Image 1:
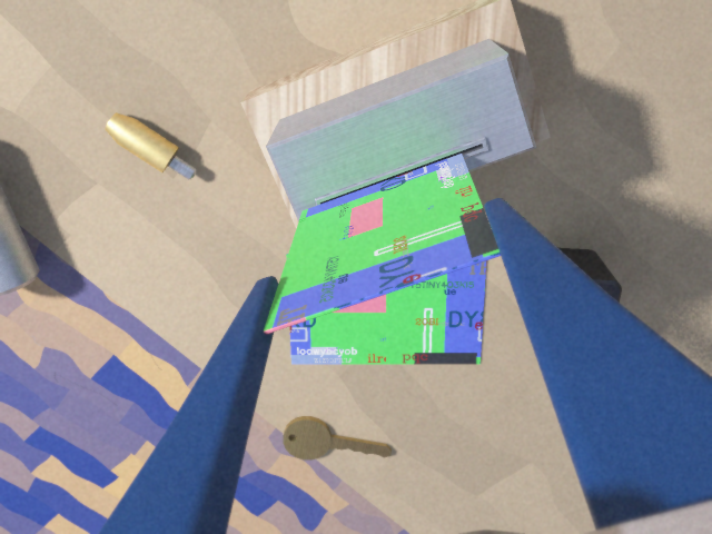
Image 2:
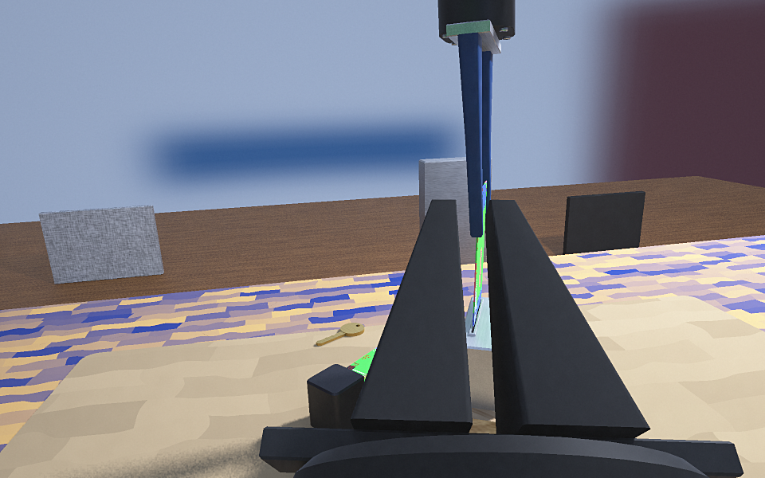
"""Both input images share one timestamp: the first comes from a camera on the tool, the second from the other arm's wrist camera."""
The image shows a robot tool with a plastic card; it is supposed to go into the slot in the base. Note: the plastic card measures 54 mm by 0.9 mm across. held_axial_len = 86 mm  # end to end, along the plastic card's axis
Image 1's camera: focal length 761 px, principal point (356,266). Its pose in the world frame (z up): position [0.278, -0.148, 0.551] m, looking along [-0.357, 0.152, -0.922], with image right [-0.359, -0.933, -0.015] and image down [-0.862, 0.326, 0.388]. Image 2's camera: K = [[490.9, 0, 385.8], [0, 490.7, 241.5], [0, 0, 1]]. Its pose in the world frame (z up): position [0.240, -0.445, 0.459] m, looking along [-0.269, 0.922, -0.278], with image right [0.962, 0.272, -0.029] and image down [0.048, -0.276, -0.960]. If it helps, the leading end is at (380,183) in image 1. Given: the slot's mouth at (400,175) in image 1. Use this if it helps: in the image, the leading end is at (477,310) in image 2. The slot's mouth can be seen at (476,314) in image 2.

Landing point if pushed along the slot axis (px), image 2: (477,310)
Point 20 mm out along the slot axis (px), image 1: (403,194)
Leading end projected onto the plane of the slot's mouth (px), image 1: (380,183)
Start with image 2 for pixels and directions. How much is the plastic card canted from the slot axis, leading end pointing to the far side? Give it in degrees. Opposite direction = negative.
-1
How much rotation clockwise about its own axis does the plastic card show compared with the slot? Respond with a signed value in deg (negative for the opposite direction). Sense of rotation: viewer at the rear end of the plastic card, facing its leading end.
0
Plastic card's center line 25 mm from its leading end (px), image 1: (380,207)
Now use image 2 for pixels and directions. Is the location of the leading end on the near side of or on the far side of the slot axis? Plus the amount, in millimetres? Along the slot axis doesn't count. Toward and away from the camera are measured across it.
7 mm to the far side
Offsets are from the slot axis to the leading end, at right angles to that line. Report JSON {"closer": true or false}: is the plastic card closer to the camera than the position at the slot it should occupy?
{"closer": false}
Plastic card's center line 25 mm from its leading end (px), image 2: (478,276)
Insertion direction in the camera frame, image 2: [0.03, 0.96, 0.28]
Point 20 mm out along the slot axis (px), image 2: (477,287)
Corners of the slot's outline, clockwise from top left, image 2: (479,299), (481,299), (473,332), (471,332)
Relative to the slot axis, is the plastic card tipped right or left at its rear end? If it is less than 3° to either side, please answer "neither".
neither
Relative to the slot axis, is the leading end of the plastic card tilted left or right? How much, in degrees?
1° left
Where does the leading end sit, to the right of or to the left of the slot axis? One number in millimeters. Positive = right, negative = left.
0
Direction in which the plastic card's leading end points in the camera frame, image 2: [0.01, 0.96, 0.27]
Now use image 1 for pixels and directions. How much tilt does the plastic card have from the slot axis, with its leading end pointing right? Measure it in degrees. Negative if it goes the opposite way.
1
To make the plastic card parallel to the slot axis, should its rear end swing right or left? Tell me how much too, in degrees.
1° right
